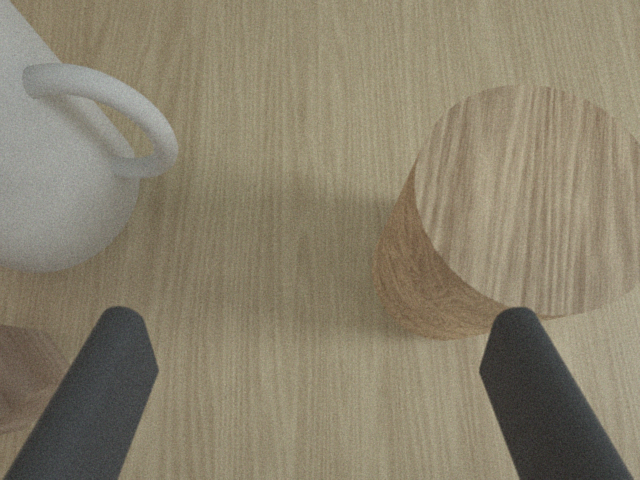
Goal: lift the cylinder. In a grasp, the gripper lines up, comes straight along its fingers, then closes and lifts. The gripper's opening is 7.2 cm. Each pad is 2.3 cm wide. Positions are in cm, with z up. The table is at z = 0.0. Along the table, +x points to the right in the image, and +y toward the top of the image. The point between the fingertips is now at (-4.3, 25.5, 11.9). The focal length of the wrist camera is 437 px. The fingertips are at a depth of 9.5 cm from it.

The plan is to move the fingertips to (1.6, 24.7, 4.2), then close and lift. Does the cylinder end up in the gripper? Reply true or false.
false

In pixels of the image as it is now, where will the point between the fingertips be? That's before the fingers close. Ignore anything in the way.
(473, 377)

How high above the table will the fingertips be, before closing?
4.2 cm

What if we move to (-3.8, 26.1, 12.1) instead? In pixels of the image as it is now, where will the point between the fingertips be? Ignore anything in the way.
(341, 315)

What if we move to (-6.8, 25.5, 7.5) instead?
(237, 351)

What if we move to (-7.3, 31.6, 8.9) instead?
(225, 155)

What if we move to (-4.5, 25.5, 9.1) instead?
(309, 350)
